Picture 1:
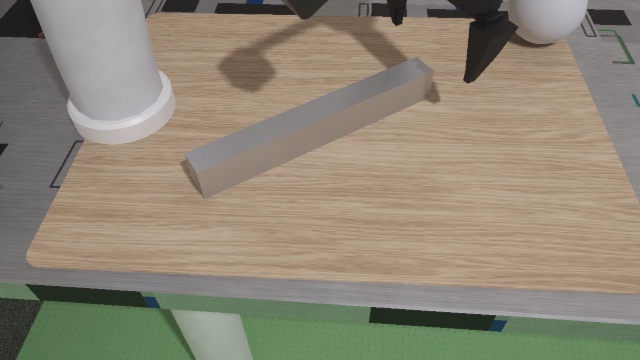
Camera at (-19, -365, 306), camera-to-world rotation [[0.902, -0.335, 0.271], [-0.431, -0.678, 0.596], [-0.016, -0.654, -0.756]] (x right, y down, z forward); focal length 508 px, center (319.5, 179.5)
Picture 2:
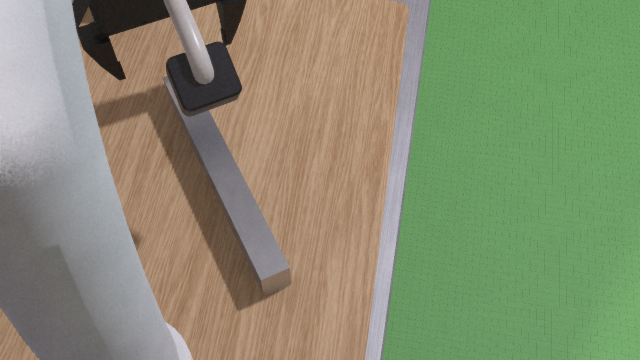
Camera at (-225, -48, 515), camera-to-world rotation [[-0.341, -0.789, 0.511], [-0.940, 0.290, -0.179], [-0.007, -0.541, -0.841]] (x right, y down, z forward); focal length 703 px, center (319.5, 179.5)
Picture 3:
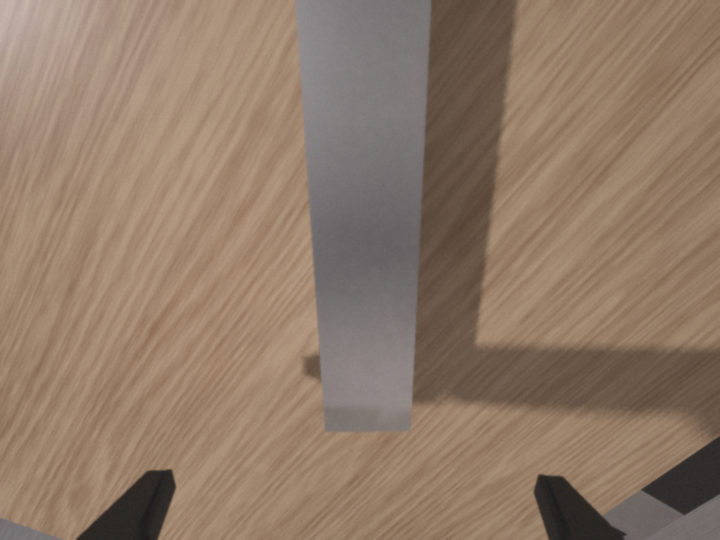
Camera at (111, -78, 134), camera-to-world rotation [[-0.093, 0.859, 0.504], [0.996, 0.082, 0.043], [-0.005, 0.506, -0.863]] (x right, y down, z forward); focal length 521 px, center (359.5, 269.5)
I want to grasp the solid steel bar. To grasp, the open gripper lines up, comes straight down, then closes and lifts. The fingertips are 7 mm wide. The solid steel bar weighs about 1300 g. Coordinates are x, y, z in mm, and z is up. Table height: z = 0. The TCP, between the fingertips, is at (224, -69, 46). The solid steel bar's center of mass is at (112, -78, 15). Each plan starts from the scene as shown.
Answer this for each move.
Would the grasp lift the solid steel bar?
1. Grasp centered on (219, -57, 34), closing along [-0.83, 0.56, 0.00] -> No
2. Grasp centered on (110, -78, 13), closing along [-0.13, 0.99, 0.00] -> Yes
